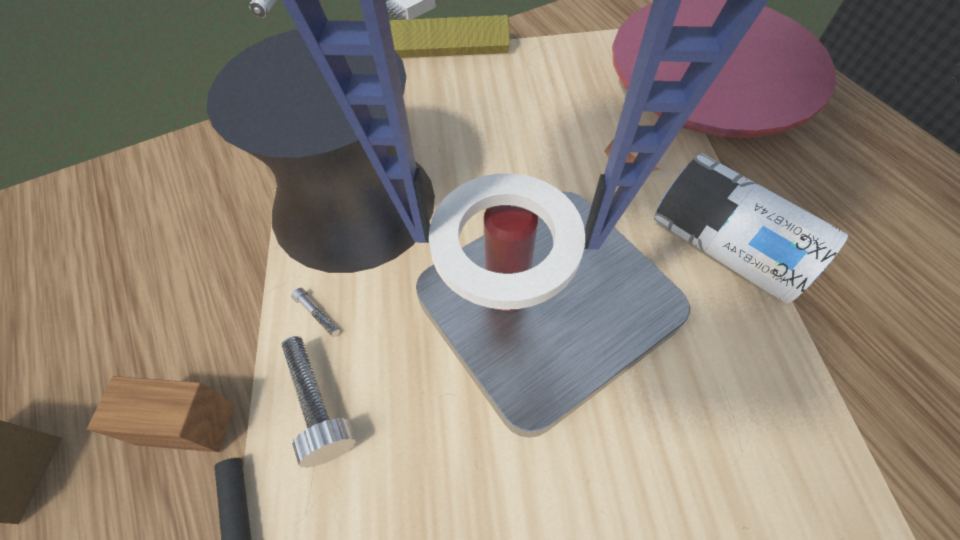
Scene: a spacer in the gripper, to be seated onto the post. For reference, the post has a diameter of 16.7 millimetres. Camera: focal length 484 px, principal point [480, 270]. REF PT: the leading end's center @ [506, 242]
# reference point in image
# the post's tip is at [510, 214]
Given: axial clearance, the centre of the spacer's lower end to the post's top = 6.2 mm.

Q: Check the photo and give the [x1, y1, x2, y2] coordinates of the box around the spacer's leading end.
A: [431, 184, 581, 309]

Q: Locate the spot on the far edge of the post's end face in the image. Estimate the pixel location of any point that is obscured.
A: [511, 198]

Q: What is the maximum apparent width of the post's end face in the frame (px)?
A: 42 px

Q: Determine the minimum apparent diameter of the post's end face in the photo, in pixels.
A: 34 px

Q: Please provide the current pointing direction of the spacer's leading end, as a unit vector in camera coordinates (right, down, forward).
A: [0.02, 0.51, 0.86]

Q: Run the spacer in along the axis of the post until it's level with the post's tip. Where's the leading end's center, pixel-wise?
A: [505, 254]

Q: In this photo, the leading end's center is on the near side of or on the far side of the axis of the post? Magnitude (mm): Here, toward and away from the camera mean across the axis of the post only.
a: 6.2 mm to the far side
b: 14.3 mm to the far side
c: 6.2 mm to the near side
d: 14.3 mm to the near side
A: d

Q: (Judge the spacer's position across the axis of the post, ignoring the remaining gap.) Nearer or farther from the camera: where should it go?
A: farther
